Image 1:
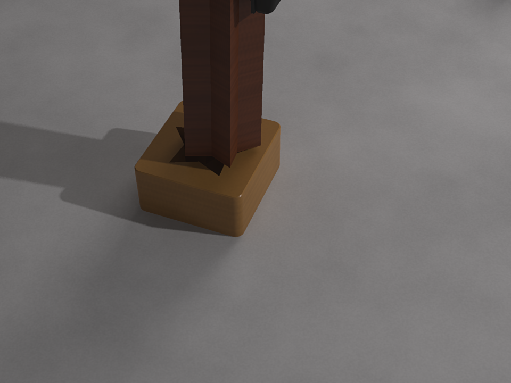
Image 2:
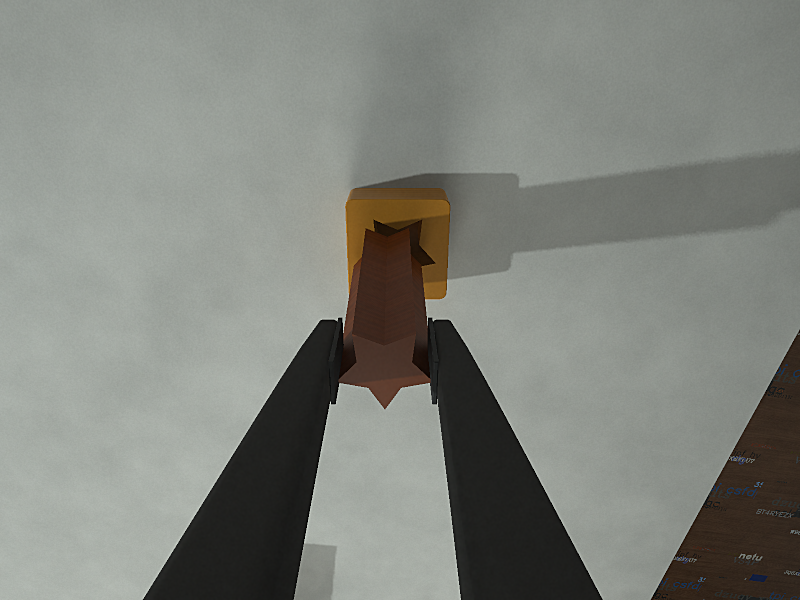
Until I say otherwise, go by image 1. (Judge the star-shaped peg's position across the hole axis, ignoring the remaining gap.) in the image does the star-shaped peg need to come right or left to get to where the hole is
left

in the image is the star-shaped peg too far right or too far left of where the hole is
too far right

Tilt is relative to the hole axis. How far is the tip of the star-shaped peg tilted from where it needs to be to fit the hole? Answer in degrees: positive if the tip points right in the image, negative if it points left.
-2°

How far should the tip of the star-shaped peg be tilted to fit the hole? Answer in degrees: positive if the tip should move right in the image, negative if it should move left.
+2°

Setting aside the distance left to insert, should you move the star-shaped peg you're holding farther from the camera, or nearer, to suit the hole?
Farther

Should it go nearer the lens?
No

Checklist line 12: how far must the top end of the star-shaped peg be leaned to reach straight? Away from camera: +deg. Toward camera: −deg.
-5°

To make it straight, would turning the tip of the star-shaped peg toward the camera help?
No
